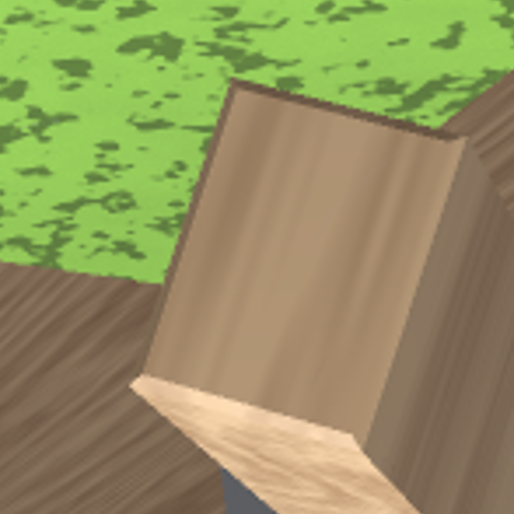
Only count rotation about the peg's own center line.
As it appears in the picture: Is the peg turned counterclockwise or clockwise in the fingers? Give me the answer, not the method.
clockwise
